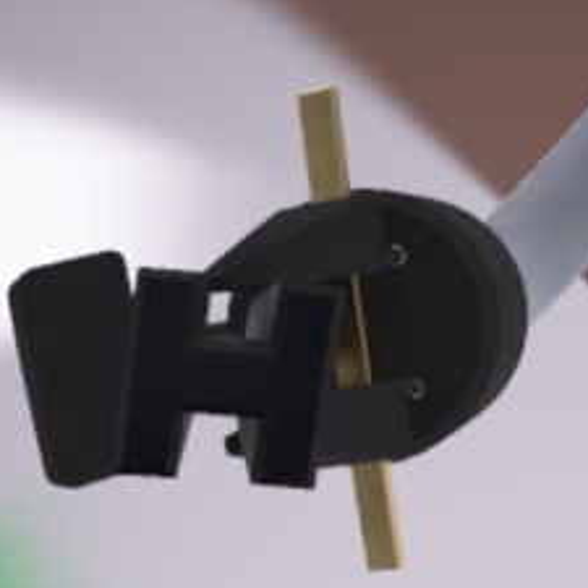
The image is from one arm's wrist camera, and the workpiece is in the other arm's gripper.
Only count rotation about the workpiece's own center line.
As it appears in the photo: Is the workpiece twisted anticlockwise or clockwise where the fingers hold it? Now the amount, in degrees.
17.7° clockwise

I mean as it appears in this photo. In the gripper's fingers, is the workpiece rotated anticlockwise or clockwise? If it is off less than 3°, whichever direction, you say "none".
clockwise

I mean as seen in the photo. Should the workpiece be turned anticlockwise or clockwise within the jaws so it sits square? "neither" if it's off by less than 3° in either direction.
anticlockwise

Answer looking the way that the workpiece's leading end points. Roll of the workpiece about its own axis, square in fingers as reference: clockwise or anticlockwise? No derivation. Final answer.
anticlockwise
